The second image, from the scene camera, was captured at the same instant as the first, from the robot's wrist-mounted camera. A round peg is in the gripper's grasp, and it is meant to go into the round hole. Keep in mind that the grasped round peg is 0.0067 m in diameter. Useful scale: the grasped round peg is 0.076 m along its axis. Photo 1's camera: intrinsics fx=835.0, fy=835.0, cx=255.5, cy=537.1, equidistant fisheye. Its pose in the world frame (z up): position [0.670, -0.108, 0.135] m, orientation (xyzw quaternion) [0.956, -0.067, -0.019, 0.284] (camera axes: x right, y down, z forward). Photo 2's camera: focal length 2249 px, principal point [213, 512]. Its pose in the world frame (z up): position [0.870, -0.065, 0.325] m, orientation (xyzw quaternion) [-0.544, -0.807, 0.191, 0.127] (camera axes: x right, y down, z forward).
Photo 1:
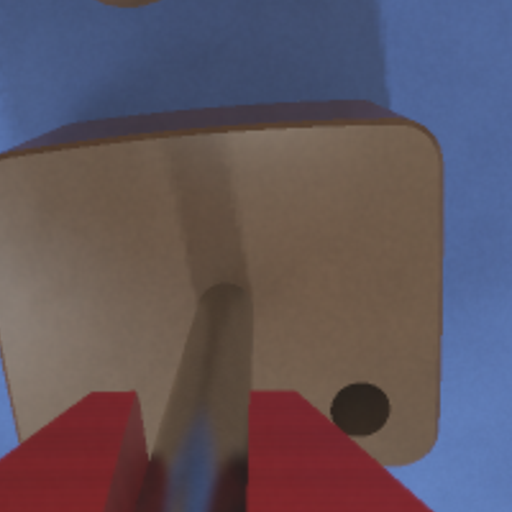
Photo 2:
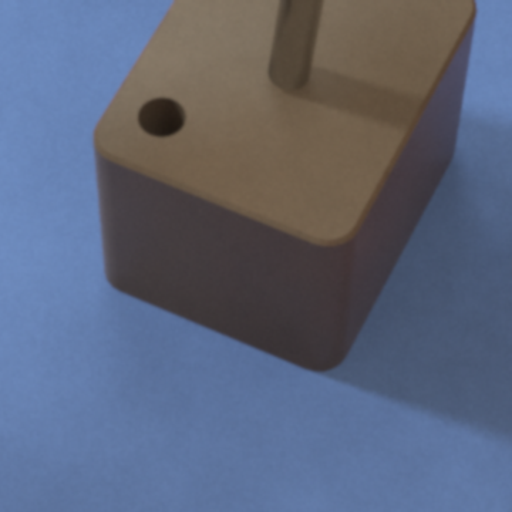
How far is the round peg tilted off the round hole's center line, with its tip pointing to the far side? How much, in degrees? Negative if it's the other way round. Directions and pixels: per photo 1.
4.8
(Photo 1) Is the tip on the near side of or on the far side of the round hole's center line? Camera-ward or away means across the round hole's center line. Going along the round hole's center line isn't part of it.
near side
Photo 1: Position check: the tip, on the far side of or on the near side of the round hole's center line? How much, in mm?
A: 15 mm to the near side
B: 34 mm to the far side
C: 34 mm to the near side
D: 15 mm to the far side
A
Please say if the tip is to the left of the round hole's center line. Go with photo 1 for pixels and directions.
yes
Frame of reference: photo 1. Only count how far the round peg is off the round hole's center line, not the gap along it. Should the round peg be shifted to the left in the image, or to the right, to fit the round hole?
It should be shifted to the right.
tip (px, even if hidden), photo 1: [225, 309]
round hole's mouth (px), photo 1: [360, 410]
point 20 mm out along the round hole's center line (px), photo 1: [381, 488]
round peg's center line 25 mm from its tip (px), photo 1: [215, 369]
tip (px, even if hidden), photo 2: [288, 74]
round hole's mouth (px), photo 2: [161, 117]
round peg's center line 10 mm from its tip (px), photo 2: [295, 36]
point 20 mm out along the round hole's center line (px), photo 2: [158, 35]
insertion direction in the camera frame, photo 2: [0.00, 0.45, 0.89]
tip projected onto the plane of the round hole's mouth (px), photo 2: [288, 76]
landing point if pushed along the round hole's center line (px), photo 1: [225, 308]
